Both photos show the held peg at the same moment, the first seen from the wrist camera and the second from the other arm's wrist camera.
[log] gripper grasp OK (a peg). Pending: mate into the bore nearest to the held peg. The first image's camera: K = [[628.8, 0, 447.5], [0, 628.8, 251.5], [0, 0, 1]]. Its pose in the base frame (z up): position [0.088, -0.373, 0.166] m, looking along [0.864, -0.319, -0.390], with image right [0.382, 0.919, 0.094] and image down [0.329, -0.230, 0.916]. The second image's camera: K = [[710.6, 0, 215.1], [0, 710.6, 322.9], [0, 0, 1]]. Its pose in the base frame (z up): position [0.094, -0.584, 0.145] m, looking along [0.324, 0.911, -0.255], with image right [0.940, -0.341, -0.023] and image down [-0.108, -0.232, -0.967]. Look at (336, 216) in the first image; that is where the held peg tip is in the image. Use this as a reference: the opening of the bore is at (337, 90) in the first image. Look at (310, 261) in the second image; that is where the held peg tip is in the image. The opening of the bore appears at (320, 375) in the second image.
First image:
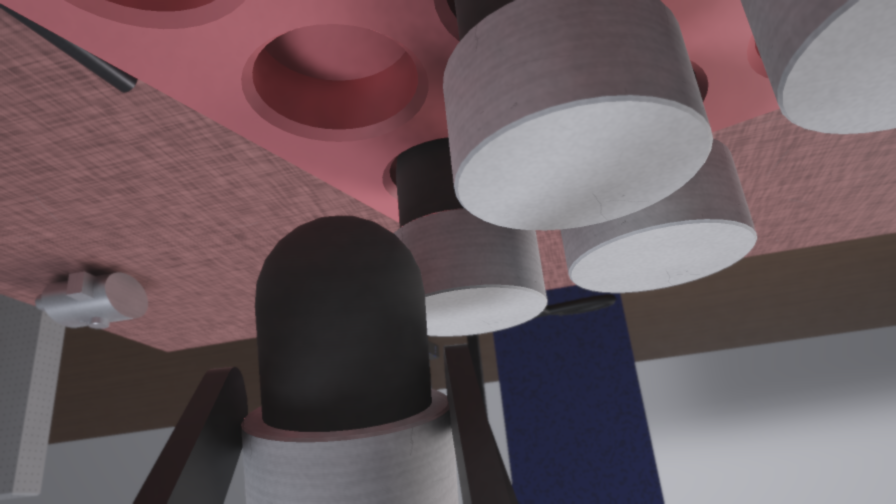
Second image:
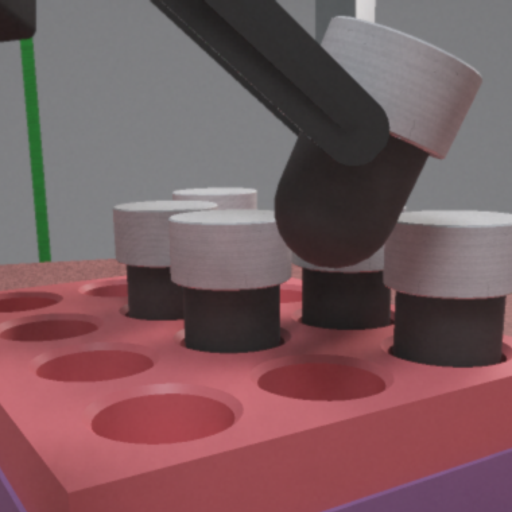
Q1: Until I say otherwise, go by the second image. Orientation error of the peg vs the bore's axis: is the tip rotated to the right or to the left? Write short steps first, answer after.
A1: Tip at (310, 261)
50 mm back along its center line: (399, 64)
If it were straight, that would be at (312, 48)
The difference has a component of 87.7 px to the right
At about 4.4 px/mm, that's 87.7 / 4.4 = 19.9 mm
Its rear end leans asin(19.9 / 50) = 23° that way, so its tip points to the left
Answer: left

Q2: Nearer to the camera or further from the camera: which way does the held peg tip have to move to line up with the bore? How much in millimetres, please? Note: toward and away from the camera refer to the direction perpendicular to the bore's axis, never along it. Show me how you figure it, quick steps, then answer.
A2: The second image: tip at (310, 261), bore at (320, 375)
The first image: tip at (336, 216), bore at (337, 90)
Let g be the gap along the axis, d the offset away from the second image's camera, and s the offset to the right in the second image
s ≈ -3.1 mm
In the second image it looks 28.3 mm out along the axis: 0.95 g + 0.32 d = 28.3
In the first image it looks -0.9 mm across the axis (right is positive): 1.0 d + 0.05 s = -0.9
Solving: g = 30.0 mm, d = -0.7 mm
Answer: further, 0.7 mm

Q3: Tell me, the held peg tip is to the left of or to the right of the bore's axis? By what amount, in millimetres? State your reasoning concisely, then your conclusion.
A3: Tip at (310, 261), bore at (320, 375)
Gap along the axis ≈ 30.2 mm
Pushed straight in, it lands at (309, 376)
Its miss has a component of 11.9 px to the left
Scale that way ≈ 3.87 px/mm
Offset = 11.9 / 3.87 = 3.1 mm
Answer: left, 3.1 mm
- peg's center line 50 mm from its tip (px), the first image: (354, 492)
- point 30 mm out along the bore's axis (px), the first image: (341, 223)
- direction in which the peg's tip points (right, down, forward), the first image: [-0.06, -1.00, -0.01]
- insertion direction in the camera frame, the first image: [-0.09, -0.92, 0.39]
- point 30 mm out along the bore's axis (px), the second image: (322, 262)
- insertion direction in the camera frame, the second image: [0.02, 0.97, 0.25]
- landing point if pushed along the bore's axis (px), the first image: (332, 81)

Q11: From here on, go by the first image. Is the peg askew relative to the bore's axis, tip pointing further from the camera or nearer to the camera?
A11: nearer

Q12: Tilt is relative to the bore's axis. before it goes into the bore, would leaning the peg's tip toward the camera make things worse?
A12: yes
